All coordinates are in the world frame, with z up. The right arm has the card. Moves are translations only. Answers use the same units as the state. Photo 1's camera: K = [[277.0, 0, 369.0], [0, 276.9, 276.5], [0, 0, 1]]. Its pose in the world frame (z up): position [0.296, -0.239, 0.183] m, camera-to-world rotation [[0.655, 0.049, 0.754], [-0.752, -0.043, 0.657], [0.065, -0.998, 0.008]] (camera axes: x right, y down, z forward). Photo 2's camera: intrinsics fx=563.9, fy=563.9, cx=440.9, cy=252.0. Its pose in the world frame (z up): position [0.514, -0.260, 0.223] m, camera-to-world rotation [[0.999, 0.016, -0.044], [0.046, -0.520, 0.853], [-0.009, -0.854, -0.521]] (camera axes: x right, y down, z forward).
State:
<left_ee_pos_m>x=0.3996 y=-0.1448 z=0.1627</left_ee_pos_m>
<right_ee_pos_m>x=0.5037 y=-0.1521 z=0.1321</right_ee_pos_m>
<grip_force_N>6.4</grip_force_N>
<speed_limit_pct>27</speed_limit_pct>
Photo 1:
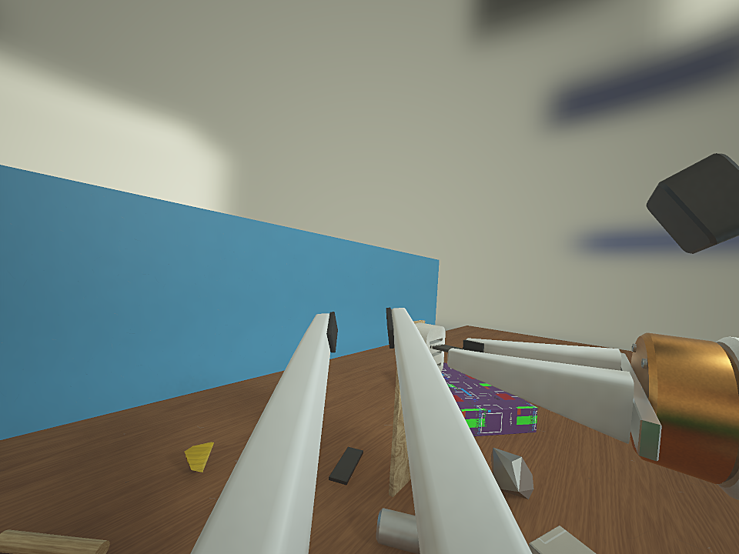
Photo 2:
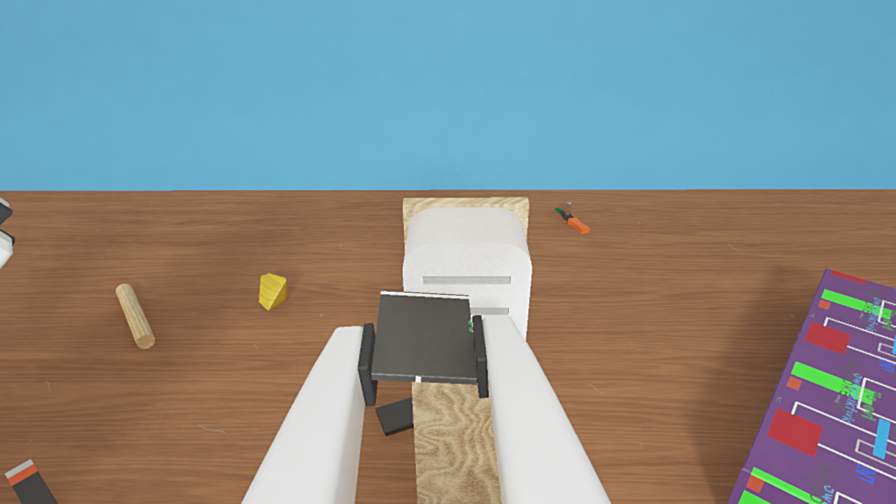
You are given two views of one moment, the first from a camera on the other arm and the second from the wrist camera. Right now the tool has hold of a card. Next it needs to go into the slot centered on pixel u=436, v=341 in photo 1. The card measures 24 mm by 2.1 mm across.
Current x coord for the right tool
0.5037 m
